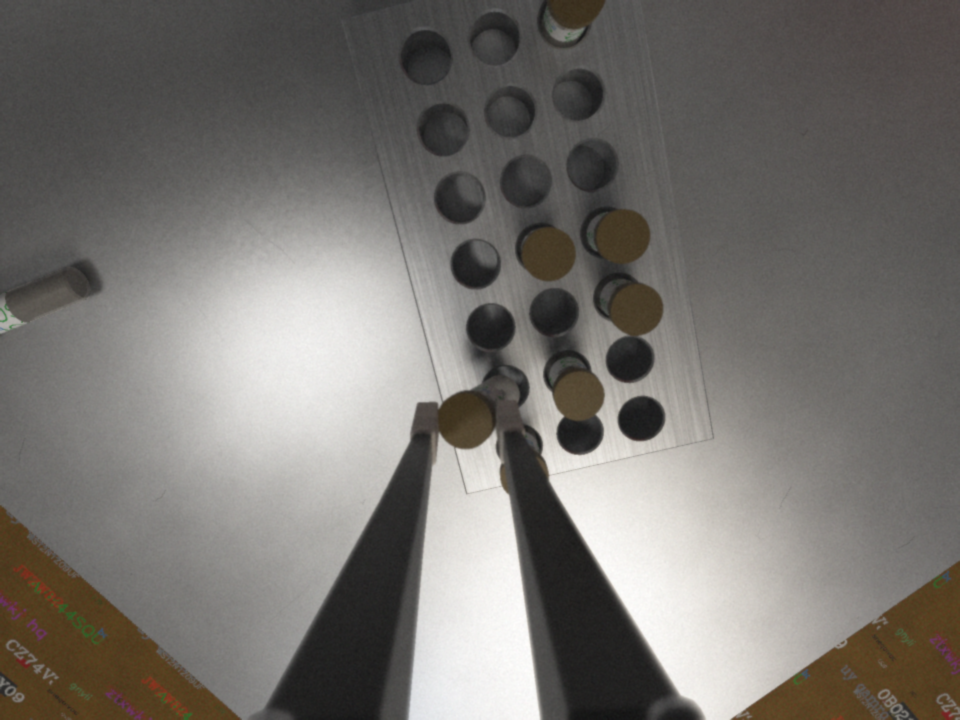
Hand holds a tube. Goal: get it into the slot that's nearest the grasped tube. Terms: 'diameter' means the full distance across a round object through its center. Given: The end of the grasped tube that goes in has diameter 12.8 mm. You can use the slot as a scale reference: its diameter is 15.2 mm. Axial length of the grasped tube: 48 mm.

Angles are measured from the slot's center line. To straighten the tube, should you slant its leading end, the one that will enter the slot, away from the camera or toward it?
toward
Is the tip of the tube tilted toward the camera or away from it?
away
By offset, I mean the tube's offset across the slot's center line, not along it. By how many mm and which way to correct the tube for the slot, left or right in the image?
1.6 mm right
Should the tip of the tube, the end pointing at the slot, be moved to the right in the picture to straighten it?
No
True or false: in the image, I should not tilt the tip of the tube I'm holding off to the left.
False
